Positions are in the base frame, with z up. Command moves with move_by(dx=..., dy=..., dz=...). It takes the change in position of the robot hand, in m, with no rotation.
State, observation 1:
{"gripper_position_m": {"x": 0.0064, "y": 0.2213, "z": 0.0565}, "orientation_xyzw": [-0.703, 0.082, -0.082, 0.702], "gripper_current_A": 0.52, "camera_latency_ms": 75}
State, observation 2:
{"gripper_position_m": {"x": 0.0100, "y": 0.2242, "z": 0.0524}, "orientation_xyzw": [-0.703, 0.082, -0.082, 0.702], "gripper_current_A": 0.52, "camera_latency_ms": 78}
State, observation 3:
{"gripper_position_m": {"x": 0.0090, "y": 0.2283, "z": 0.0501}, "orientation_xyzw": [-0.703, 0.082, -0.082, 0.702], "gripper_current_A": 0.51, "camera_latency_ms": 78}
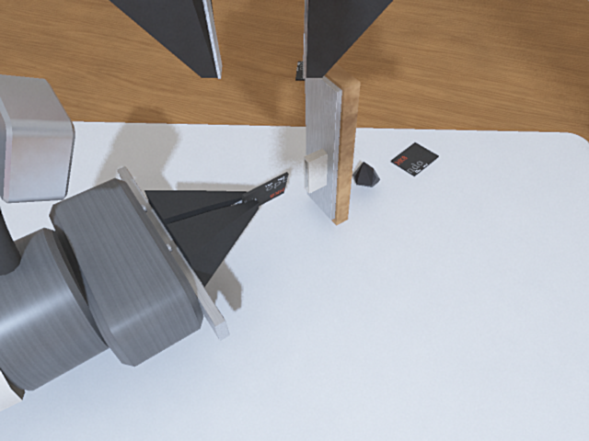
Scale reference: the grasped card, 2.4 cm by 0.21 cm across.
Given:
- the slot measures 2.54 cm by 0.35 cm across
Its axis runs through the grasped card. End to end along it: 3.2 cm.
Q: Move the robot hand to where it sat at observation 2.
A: move_by(dx=0.0010, dy=-0.0041, dz=0.0023)
